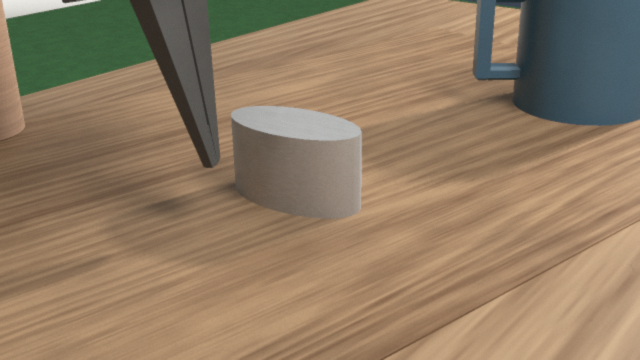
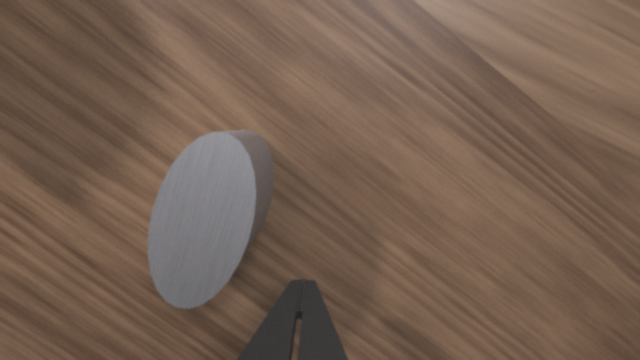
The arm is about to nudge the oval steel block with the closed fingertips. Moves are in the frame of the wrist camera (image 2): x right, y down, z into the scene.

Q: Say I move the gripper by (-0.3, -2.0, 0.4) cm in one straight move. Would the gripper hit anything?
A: No.
